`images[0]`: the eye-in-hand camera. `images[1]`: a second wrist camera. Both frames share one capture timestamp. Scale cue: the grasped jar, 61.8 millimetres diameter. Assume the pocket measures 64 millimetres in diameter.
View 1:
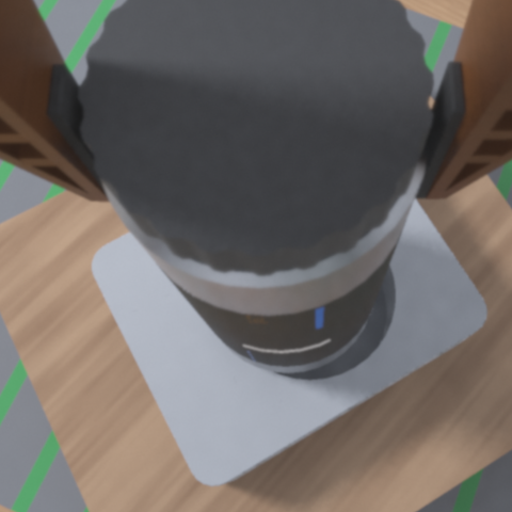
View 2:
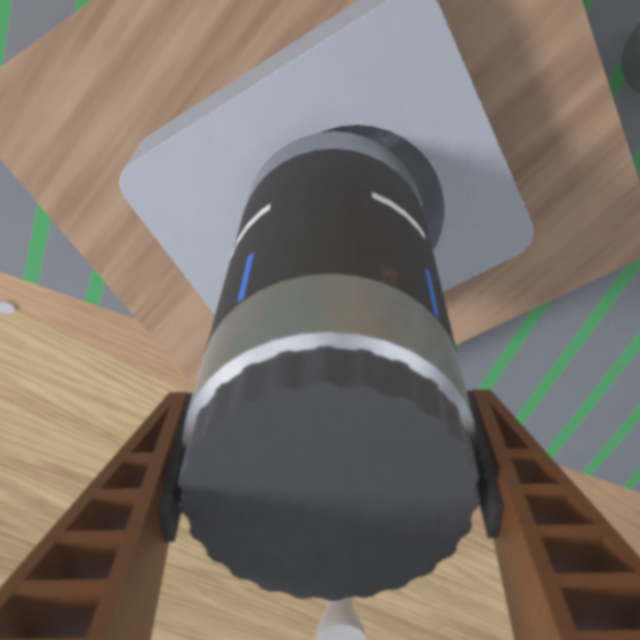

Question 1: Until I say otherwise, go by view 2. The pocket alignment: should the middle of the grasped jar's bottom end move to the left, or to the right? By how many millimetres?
7.5 mm right

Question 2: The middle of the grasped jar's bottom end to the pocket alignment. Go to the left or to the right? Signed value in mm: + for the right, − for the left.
7.5

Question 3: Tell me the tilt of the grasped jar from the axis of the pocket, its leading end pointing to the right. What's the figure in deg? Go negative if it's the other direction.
1

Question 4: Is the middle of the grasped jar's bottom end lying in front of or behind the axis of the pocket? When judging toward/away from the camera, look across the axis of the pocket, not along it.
In front

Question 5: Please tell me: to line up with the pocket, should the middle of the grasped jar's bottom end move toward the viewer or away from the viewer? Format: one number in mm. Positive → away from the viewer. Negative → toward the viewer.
1.2
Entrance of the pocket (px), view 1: [309, 292]
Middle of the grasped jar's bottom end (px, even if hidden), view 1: [289, 287]
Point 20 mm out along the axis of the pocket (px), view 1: [310, 278]
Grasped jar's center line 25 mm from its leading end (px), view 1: [286, 269]
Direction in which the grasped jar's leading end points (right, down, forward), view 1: [0.01, 0.31, 0.95]
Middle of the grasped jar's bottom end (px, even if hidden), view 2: [334, 220]
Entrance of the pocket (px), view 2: [355, 217]
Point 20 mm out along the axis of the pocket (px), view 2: [357, 240]
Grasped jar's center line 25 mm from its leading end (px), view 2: [333, 250]
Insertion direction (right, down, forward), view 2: [-0.02, -0.60, 0.80]
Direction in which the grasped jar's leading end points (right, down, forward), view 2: [0.00, -0.61, 0.80]
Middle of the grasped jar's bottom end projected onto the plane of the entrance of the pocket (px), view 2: [334, 215]
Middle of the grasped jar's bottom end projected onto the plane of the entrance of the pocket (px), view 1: [289, 290]
